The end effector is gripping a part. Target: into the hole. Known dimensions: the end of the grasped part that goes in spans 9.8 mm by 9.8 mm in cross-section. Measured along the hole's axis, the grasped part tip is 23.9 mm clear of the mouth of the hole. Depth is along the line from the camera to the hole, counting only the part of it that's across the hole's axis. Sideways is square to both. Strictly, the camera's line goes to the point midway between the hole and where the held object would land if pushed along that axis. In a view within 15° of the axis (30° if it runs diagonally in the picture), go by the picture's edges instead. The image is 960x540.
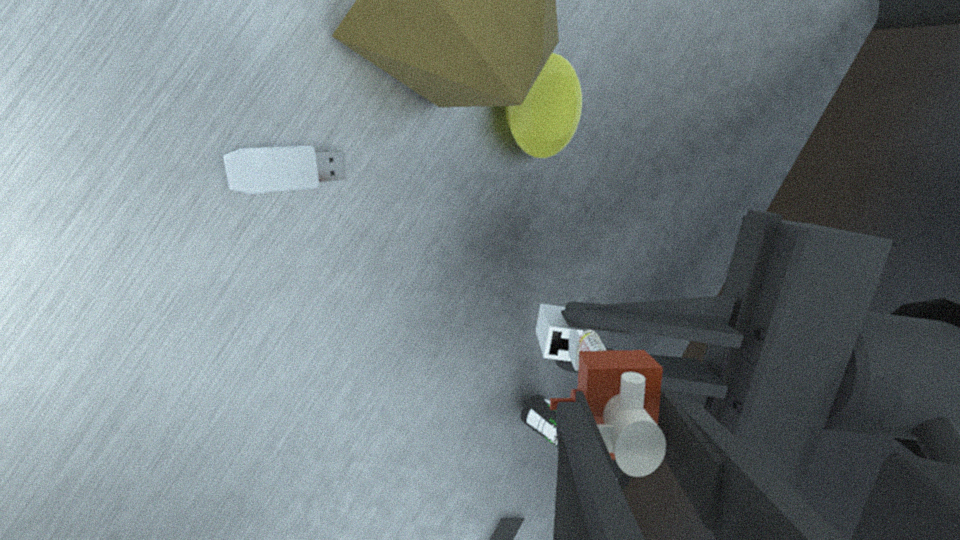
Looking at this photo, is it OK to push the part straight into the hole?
No. Twist the part 9 deg clockwise, as seen from its rear end. Move the part 7 mm to the left and 9 mm further from the camera. Then guide it straight in.
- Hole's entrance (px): (563, 344)
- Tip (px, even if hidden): (582, 341)
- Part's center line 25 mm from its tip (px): (599, 374)
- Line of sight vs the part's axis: 27 deg
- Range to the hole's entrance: 19.2 cm
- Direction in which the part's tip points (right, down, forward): [0.01, -0.25, 0.97]
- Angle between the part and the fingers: 0 deg
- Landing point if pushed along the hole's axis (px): (569, 318)
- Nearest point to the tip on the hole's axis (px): (574, 370)
